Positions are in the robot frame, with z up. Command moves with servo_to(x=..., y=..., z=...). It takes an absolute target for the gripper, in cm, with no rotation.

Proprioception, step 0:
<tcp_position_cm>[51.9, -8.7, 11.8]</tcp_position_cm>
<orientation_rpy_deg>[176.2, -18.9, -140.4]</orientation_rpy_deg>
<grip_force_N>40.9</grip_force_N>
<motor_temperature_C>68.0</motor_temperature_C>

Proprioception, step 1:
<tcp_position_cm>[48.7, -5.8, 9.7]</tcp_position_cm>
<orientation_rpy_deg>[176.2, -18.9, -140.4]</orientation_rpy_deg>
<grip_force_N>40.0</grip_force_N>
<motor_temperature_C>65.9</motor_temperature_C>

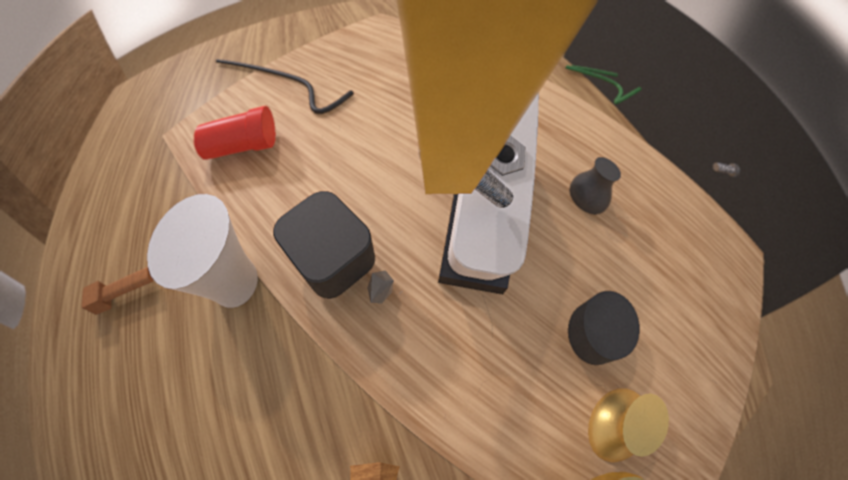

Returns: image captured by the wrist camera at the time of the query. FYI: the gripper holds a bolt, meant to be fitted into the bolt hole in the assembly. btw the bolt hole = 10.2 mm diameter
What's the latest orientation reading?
[176.2, -18.9, -140.4]
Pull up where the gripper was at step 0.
[51.9, -8.7, 11.8]
